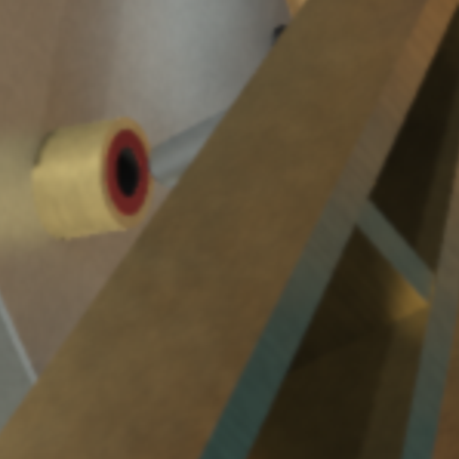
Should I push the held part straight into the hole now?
Not yet. Tilt the held part's tail end 16 degrees toward the bottom of the picture and 8 degrees further from the camera, pivoting on its tip. Then slide it straight in.
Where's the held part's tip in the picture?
(158, 168)
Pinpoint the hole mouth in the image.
(127, 172)
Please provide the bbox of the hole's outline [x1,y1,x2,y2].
[114, 146, 140, 197]
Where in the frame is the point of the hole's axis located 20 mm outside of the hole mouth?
(336, 136)
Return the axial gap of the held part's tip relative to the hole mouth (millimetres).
3 mm
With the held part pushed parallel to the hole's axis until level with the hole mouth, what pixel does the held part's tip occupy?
(127, 174)
